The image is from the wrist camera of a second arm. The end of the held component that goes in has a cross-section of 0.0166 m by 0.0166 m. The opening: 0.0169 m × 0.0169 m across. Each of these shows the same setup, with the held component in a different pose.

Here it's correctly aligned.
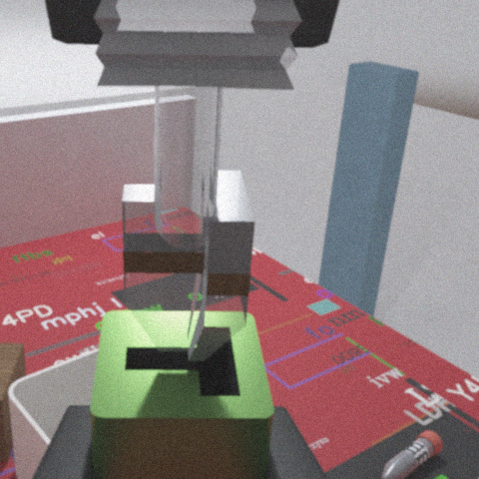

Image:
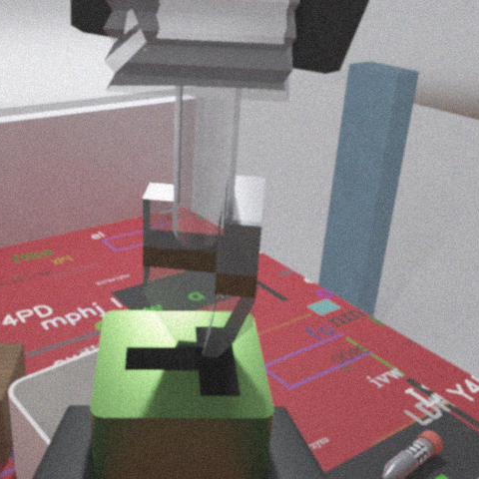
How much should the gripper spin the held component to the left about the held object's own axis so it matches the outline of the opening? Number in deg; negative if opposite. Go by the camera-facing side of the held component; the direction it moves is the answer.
-10

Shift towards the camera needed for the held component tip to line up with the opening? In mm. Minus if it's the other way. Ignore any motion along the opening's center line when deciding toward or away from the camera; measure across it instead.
3.9
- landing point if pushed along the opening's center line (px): (197, 343)
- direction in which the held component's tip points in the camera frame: [-0.02, 0.89, 0.46]
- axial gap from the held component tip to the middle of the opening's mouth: 0.3 mm

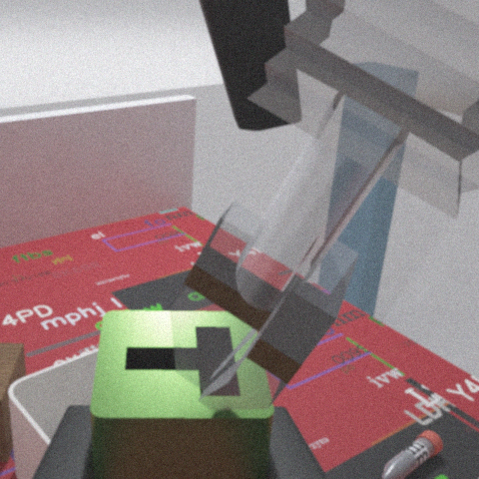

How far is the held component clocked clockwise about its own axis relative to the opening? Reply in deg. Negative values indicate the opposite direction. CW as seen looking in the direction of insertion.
24

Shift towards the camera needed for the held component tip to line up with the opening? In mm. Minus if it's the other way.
-8.9
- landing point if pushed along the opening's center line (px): (198, 399)
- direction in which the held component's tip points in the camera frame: [-0.38, 0.76, 0.53]
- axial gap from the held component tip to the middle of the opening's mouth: 3.1 mm

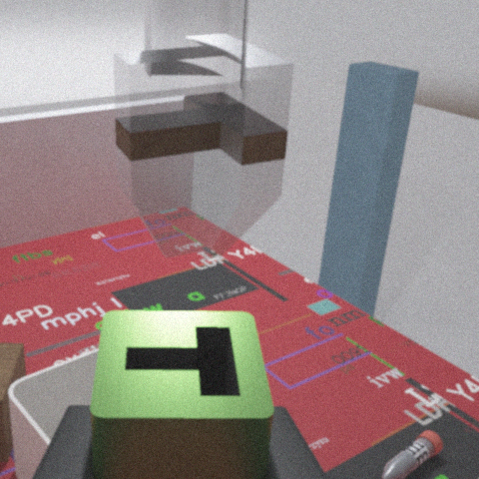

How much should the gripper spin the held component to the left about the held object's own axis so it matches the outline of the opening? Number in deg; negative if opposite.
21

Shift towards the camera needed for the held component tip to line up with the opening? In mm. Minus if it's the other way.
-5.2
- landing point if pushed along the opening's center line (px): (182, 380)
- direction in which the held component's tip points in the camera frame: [0.00, 0.88, 0.47]
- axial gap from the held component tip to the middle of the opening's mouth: 22.0 mm

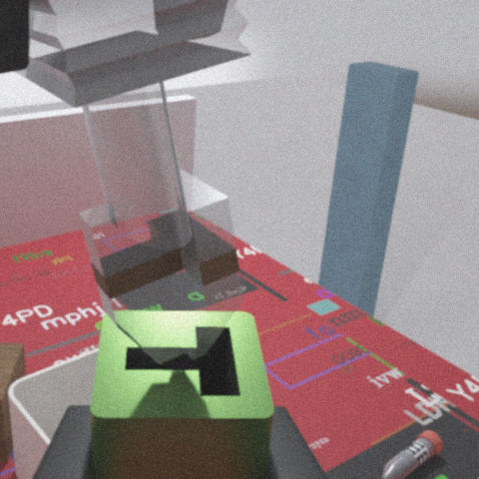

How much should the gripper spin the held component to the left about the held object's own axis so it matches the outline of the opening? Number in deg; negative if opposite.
25

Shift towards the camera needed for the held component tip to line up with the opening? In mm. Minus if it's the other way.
-1.7
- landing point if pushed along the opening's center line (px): (175, 365)
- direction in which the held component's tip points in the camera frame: [0.18, 0.88, 0.45]
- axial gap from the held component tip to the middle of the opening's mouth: 2.6 mm

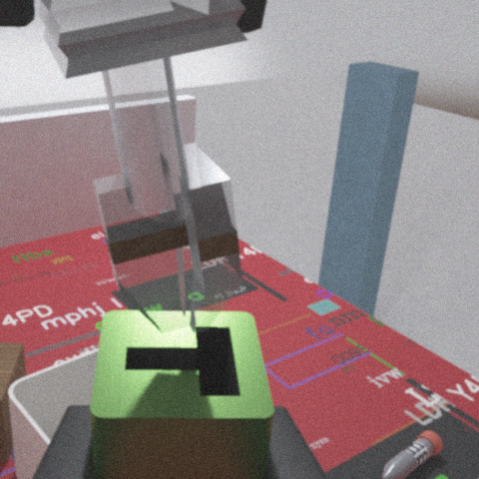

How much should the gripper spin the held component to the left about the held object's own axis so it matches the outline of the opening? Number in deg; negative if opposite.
14

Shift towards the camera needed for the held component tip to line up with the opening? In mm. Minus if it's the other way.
3.3
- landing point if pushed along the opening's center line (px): (180, 345)
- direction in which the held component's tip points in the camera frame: [0.15, 0.88, 0.45]
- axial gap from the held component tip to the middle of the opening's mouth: 4.1 mm
